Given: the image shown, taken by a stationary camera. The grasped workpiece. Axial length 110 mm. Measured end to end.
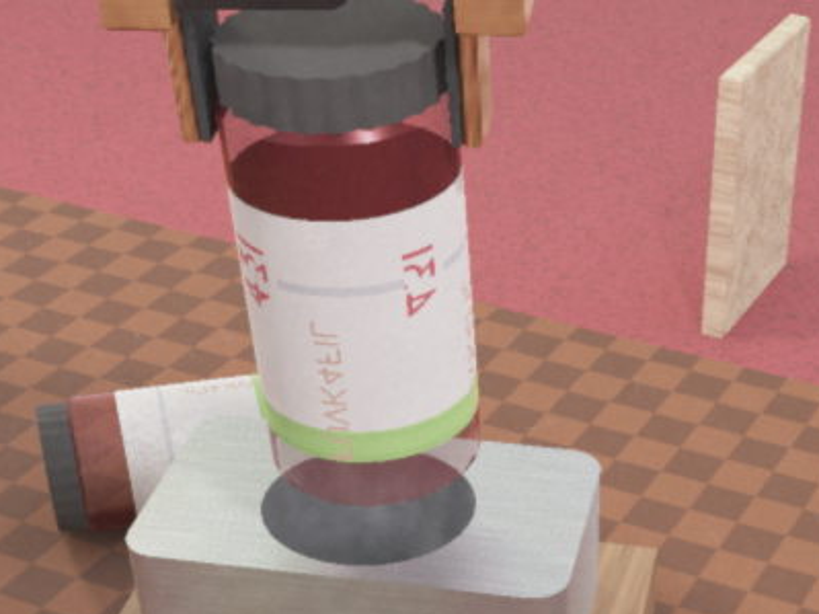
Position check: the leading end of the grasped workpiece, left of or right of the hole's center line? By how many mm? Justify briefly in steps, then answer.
Lower end at (377, 450), hole at (369, 503)
Gap along the axis ≈ 18.5 mm
Pushed straight in, it lands at (382, 508)
Its miss has a component of 12.5 px right
Scale that way ≈ 3.7 px/mm
Offset = 12.5 / 3.7 = 3.4 mm
So: Right, 3.4 mm
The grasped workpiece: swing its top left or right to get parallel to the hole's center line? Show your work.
Lower end at (377, 450)
50 mm back along its center line: (357, 277)
If it were straight, that would be at (365, 274)
The difference has a component of 8.3 px left
At about 4.11 px/mm, that's 8.3 / 4.11 = 2.0 mm
Its top leans asin(2.0 / 50) = 2° that way, so its lower end points right
So: Right
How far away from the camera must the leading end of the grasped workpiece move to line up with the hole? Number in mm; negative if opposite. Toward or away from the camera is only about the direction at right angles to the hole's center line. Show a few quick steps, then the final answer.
Lower end at (377, 450), hole at (369, 503)
Gap along the axis ≈ 18.5 mm
Pushed straight in, it lands at (382, 508)
Its miss has a component of 5.7 px toward the camera
Scale that way ≈ 2.04 px/mm
Offset = 5.7 / 2.04 = 2.8 mm
So: 2.8
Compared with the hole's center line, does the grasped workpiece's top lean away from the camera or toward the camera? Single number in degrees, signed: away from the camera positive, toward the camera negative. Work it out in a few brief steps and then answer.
If it were straight, the grasped workpiece would be seen about 58° from end-on
It's seen about 57° from end-on
Its top leans 58 - 57 = 1° toward the camera, so its lower end points away from the camera
So: -1
